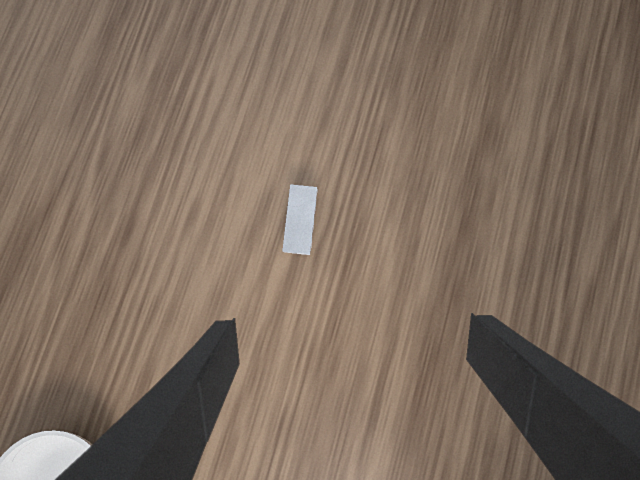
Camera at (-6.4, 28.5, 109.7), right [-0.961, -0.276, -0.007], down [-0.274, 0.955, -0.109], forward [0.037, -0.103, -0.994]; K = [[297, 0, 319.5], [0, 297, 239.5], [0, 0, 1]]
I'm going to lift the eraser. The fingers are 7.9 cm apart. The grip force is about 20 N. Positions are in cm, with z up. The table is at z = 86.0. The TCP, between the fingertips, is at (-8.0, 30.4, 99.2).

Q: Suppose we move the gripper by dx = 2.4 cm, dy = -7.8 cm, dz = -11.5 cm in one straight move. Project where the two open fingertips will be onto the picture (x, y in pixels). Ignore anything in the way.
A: (281, 195) and (386, 192)

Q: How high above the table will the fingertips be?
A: 1.7 cm

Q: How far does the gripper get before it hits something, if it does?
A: All the way

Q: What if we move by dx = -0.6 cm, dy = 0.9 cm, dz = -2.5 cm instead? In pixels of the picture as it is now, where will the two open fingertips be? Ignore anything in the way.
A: (262, 352) and (448, 349)

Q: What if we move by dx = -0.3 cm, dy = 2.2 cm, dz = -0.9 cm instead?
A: (234, 395) and (449, 391)
